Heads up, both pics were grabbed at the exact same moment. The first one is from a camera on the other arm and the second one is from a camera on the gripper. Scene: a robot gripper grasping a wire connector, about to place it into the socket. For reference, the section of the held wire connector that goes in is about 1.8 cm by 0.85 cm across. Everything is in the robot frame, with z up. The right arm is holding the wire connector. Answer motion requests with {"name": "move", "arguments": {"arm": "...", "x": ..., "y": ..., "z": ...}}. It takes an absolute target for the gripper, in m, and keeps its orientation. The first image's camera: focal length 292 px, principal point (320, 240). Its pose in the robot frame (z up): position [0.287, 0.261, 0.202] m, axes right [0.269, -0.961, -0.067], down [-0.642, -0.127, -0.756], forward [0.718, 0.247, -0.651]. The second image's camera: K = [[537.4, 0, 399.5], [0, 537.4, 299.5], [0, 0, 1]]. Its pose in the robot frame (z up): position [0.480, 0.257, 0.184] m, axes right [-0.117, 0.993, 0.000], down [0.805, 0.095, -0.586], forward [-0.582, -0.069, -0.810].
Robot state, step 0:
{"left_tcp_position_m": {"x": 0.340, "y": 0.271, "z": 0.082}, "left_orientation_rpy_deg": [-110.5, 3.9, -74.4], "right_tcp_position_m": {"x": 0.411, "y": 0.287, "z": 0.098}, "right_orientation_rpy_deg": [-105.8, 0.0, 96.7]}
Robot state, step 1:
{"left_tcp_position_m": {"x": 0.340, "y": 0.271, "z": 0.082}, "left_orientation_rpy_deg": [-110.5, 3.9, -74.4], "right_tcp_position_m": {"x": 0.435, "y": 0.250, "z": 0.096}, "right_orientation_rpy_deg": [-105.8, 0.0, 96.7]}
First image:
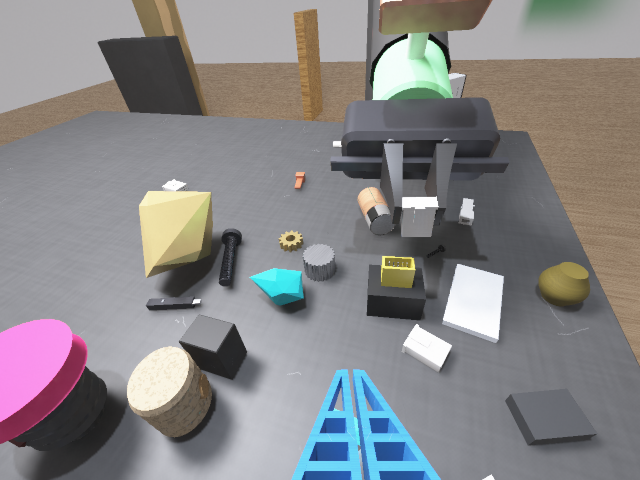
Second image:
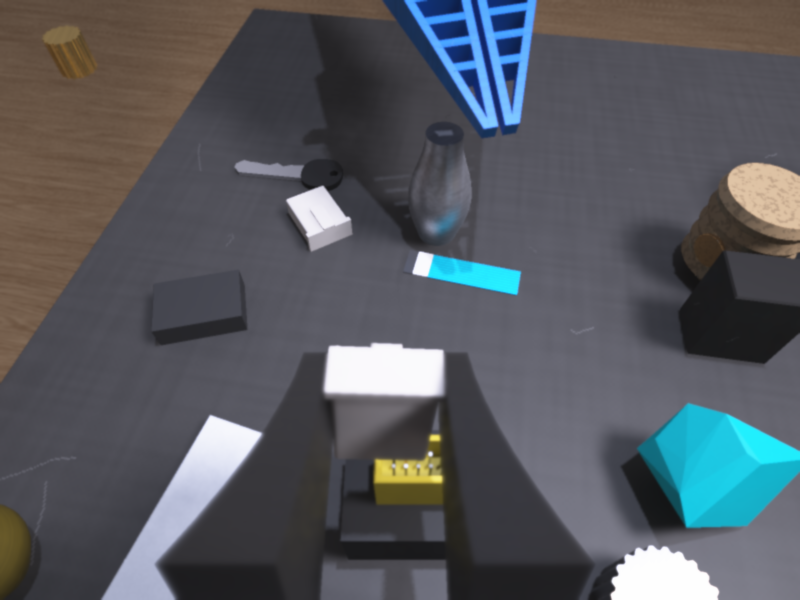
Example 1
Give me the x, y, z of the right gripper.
{"x": 0.435, "y": 0.250, "z": 0.096}

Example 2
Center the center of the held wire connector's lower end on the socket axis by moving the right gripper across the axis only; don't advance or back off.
{"name": "move", "arguments": {"arm": "right", "x": 0.429, "y": 0.258, "z": 0.096}}

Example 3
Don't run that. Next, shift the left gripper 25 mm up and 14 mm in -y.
{"name": "move", "arguments": {"arm": "left", "x": 0.340, "y": 0.257, "z": 0.107}}

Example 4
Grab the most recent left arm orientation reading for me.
[-110.5, 3.9, -74.4]
